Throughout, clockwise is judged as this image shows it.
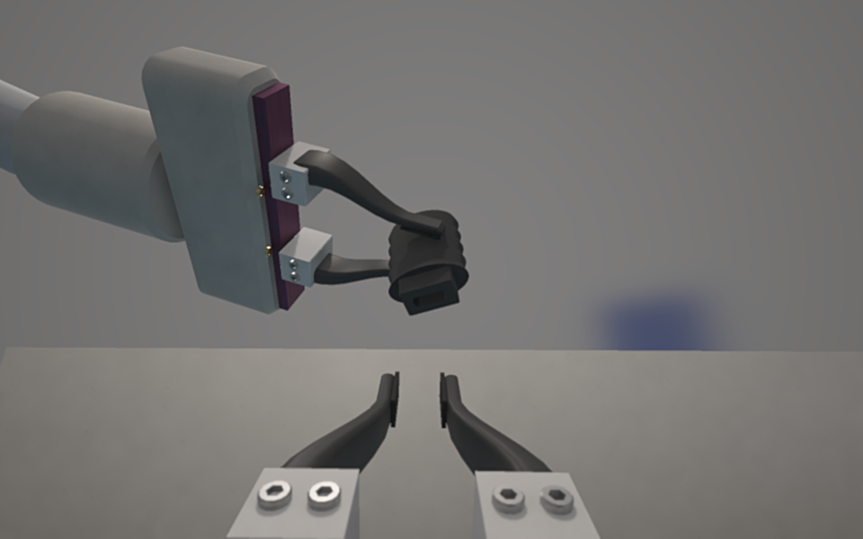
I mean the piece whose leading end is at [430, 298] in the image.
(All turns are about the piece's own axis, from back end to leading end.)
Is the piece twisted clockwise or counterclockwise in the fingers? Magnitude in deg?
counterclockwise, 24°
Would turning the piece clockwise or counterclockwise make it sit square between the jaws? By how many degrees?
clockwise, 24°
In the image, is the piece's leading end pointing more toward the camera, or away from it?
toward
